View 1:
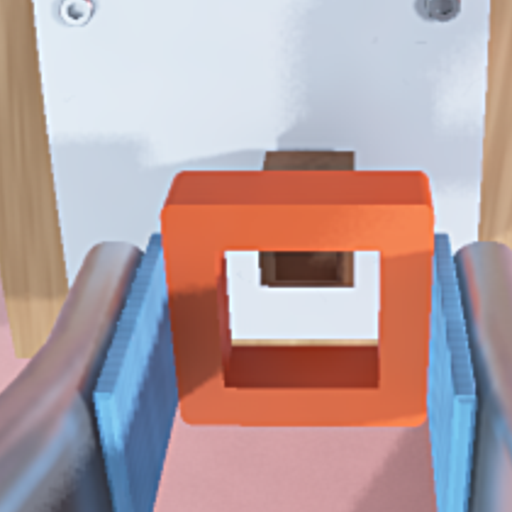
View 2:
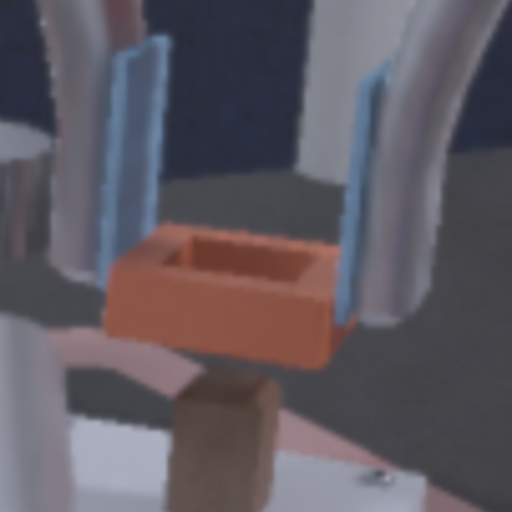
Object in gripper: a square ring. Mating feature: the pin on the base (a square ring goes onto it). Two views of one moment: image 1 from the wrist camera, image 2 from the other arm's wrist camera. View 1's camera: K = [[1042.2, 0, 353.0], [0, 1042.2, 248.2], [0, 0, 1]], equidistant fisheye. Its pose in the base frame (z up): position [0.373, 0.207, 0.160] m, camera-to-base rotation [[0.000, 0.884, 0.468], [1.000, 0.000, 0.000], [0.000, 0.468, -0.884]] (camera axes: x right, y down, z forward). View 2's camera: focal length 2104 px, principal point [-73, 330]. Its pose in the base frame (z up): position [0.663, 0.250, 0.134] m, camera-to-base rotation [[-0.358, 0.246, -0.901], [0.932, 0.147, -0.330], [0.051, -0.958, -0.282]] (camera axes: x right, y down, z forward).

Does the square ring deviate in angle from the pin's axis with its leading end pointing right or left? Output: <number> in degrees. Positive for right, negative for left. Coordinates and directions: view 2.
0
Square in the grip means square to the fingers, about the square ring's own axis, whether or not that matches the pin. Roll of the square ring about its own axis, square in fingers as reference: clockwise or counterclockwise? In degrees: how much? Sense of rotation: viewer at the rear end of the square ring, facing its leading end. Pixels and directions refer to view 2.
0°
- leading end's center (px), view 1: [303, 281]
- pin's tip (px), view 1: [305, 253]
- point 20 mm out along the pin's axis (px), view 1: [296, 355]
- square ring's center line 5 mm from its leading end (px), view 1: [300, 306]
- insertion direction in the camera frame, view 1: [0.00, -0.47, 0.88]
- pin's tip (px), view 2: [230, 376]
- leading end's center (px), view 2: [234, 326]
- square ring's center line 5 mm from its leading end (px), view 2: [238, 284]
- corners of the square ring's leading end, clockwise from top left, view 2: [100, 337], [158, 286], [361, 315], [321, 371]
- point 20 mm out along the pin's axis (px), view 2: [245, 210]
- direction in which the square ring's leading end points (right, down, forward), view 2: [-0.05, 0.96, 0.28]
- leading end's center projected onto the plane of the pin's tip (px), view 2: [230, 376]
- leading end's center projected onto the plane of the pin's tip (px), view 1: [305, 253]
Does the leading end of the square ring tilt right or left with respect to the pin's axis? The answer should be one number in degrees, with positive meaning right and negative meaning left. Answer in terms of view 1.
0
